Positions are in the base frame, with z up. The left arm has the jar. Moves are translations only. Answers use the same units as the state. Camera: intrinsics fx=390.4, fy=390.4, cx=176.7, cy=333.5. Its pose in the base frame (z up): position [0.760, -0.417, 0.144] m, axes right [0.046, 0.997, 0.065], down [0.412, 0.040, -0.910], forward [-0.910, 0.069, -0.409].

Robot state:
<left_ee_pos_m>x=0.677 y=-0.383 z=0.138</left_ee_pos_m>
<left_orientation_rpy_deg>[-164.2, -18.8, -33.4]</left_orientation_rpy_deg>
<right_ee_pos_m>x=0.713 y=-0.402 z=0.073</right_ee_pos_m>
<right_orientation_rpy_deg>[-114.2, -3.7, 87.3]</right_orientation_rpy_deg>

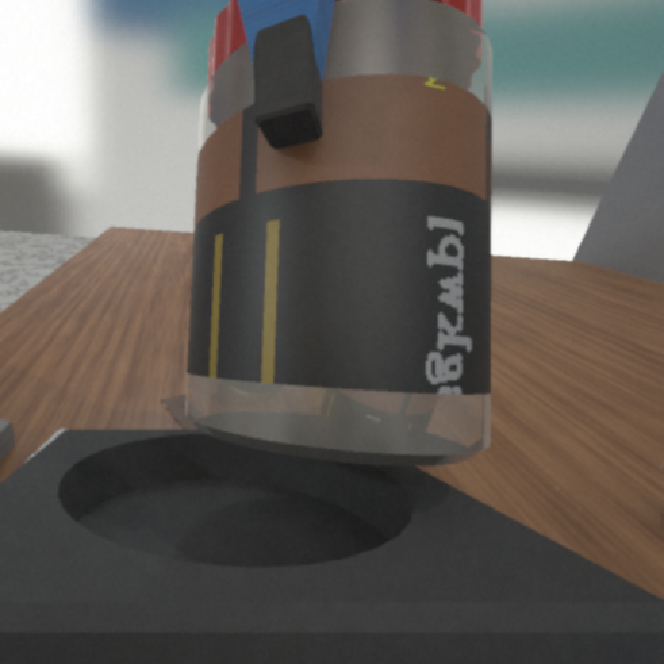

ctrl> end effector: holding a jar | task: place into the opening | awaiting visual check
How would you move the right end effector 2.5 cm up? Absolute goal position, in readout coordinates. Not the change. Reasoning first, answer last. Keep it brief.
Now at x=0.713 y=-0.402 z=0.073
Move by x=0.000 y=0.000 z=0.025
x: 0.713 + 0.000 = 0.713
y: -0.402 + 0.000 = -0.402
z: 0.073 + 0.025 = 0.098
Answer: x=0.713 y=-0.402 z=0.098
